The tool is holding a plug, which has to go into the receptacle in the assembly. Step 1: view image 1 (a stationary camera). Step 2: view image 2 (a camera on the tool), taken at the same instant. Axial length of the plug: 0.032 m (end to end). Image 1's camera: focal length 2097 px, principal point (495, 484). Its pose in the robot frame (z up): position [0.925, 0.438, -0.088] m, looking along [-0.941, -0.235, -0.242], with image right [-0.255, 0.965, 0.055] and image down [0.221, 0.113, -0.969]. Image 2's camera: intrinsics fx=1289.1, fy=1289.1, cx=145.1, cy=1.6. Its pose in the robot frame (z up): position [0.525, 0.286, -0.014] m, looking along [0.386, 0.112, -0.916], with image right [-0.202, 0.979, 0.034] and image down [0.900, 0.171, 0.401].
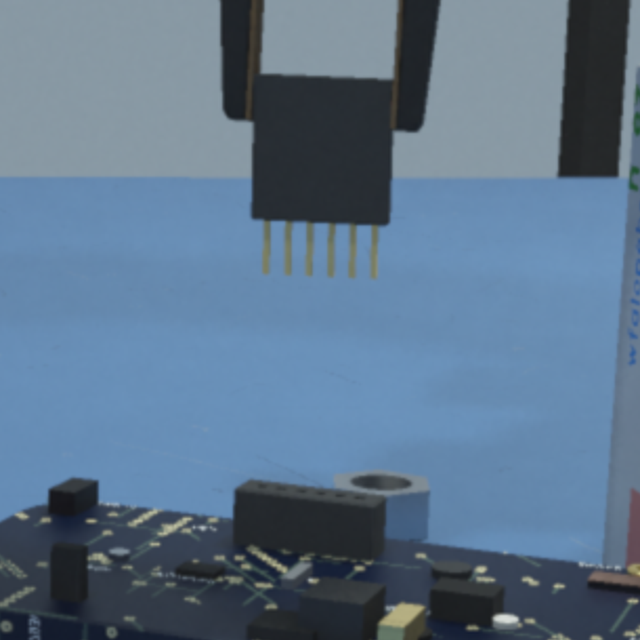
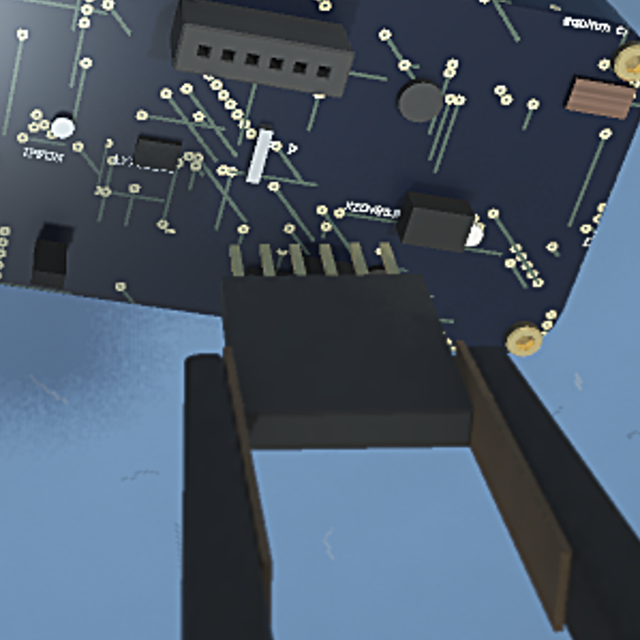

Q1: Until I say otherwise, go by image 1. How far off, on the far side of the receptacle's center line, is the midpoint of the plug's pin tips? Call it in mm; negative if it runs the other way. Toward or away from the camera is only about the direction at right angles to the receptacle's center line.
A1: -6
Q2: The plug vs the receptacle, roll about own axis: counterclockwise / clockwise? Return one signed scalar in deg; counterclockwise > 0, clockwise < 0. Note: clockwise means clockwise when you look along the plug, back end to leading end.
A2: 12
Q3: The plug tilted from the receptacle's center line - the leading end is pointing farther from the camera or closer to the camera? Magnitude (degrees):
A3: closer, 2°
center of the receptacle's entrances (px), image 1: (310, 491)
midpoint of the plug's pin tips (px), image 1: (319, 276)
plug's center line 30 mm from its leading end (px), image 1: (324, 87)
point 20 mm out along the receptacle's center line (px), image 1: (314, 374)
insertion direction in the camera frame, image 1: [-0.05, 0.97, 0.24]
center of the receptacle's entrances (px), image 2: (264, 62)
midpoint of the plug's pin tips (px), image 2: (309, 247)
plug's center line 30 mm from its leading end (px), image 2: (352, 419)
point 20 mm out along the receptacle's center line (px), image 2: (282, 132)
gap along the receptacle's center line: 37 mm
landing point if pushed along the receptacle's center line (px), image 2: (270, 97)
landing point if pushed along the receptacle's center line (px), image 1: (311, 500)
